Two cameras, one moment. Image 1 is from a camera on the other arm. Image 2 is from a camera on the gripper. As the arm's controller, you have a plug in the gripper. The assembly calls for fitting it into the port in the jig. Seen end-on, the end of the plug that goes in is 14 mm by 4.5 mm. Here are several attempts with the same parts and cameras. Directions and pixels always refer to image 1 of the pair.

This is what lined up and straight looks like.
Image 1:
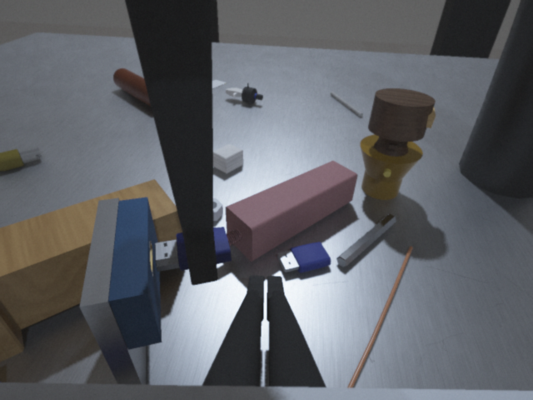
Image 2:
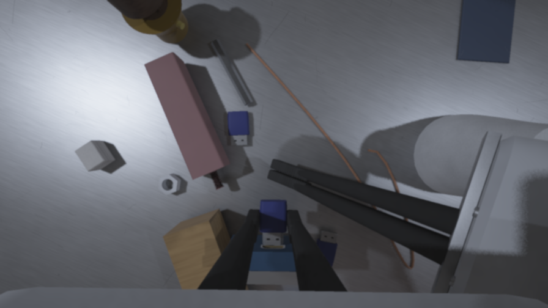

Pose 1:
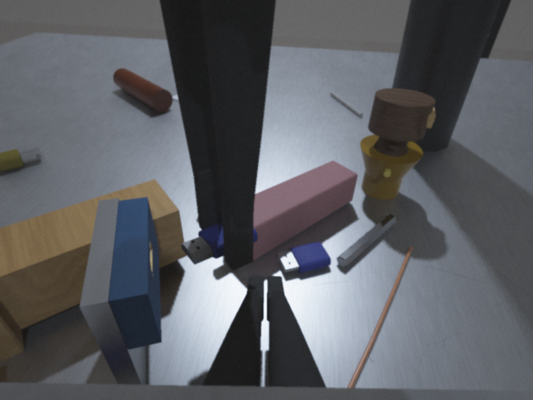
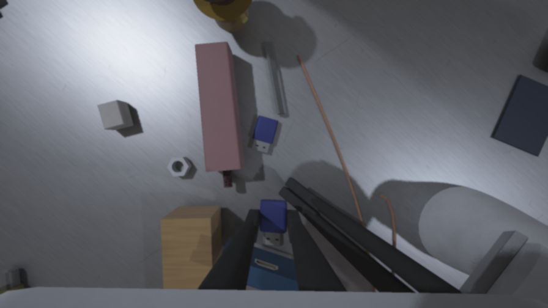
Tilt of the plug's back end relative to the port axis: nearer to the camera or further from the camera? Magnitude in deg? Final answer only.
further, 14°
